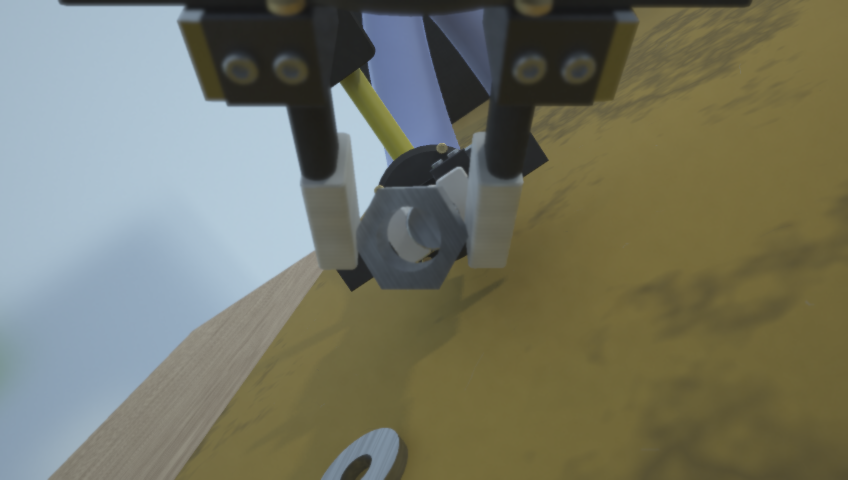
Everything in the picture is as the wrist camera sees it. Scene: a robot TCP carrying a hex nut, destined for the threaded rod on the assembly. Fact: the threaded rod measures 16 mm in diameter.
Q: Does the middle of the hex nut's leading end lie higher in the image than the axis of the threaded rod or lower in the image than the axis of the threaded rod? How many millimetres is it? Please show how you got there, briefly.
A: Leading end at [416, 233], threaded rod at [433, 222]
Gap along the axis ≈ 4.6 mm
Pushed straight on, it lands at [417, 231]
Its miss has a component of 8.8 px toward the bottom of the picture
Scale that way ≈ 3.52 px/mm
Offset = 8.8 / 3.52 = 2.5 mm
Answer: 2.5 mm lower
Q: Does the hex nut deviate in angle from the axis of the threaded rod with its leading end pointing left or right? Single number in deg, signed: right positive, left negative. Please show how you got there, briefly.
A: Leading end at [416, 233]
10 mm back along its center line: [410, 237]
If it were straight, that would be at [415, 237]
The difference has a component of 4.5 px left
At about 3.88 px/mm, that's 4.5 / 3.88 = 1.2 mm
Its rear end leans asin(1.2 / 10) = 7° that way, so its leading end points right
Answer: 7
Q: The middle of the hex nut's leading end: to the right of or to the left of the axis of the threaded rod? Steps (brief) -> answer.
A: Leading end at [416, 233], threaded rod at [433, 222]
Gap along the axis ≈ 4.6 mm
Pushed straight on, it lands at [417, 231]
Its miss has a component of 16.2 px left
Scale that way ≈ 3.53 px/mm
Offset = 16.2 / 3.53 = 4.6 mm
Answer: left
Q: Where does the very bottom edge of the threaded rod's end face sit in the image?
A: [433, 248]
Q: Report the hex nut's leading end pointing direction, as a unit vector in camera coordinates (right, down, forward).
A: [0.13, -0.11, 0.98]
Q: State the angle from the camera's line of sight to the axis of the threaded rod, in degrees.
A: 5
